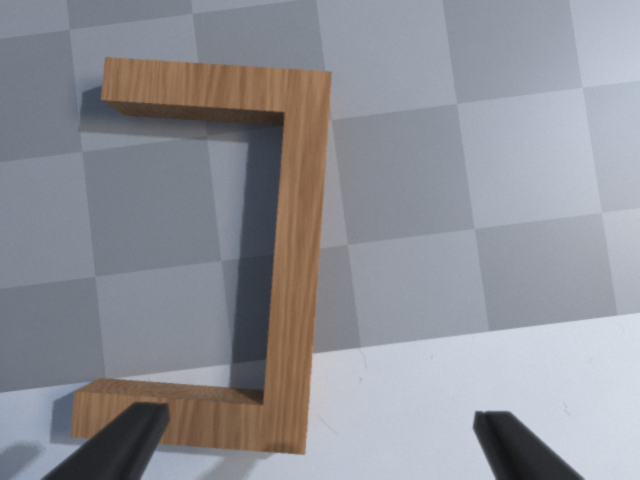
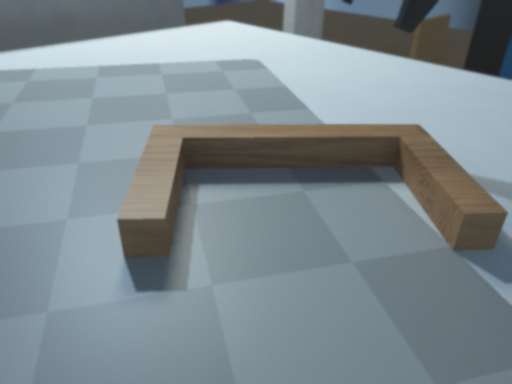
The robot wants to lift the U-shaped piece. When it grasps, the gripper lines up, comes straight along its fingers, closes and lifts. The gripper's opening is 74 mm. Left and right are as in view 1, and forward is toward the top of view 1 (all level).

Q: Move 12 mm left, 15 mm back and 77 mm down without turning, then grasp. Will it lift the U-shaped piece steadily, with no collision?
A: No

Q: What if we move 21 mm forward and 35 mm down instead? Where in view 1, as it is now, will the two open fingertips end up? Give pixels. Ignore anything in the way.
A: (210, 308) and (434, 313)
